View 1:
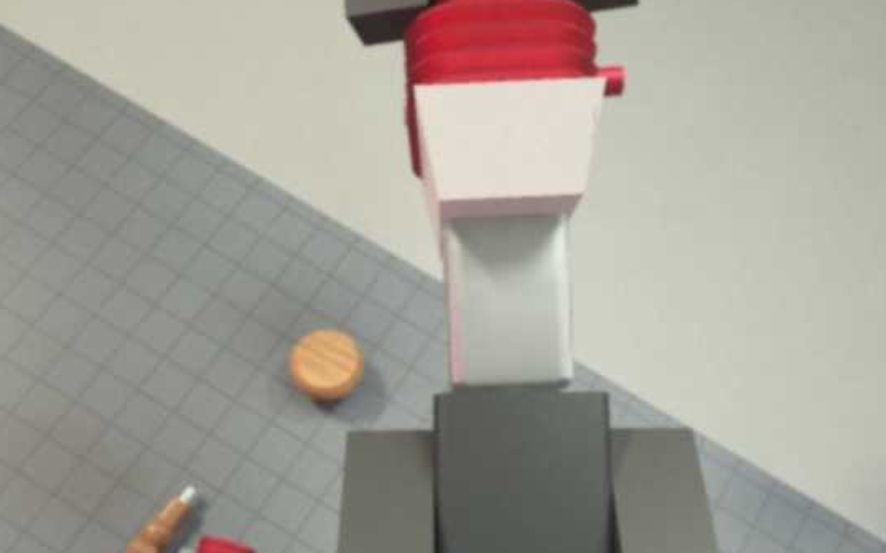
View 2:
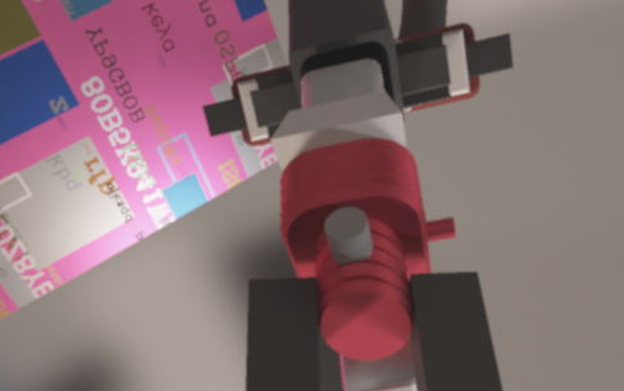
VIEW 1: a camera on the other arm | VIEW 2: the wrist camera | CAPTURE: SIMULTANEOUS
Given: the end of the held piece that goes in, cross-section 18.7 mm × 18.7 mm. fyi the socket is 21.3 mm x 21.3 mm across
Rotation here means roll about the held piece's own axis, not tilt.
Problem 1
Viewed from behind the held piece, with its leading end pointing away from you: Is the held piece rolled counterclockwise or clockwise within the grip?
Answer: counterclockwise
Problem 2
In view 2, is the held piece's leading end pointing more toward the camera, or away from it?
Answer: away
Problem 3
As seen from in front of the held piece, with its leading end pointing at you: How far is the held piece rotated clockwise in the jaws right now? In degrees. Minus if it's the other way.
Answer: +12
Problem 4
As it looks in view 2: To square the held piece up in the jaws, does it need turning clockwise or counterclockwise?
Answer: clockwise
